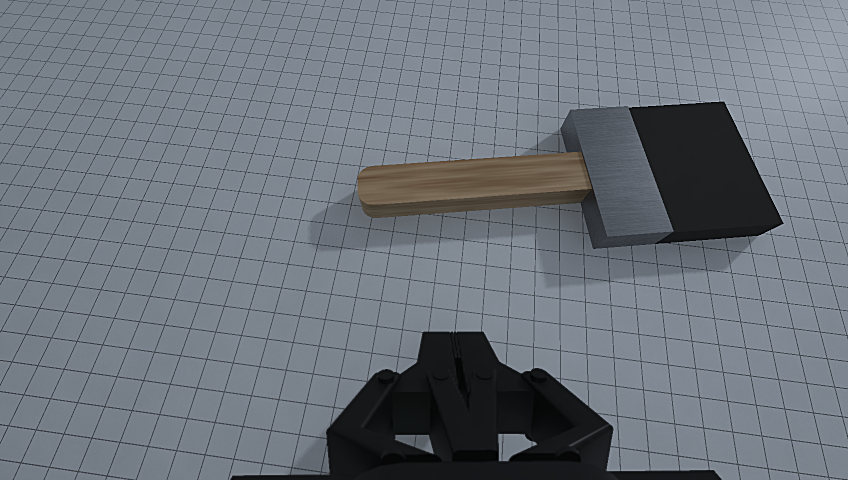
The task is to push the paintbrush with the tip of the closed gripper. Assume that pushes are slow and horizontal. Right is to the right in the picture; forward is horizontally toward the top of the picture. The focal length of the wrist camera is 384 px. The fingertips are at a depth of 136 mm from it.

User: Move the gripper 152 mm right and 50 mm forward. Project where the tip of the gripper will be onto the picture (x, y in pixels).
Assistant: (823, 223)

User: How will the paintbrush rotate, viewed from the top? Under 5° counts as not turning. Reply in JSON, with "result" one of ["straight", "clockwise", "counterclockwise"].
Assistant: {"result": "straight"}

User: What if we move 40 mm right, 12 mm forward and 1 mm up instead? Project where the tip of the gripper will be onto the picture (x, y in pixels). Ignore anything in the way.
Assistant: (563, 315)

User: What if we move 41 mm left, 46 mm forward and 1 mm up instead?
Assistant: (345, 227)

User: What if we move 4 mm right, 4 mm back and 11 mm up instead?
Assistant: (468, 357)

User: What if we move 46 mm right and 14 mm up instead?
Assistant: (598, 344)

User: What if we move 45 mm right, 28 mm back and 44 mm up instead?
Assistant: (677, 455)
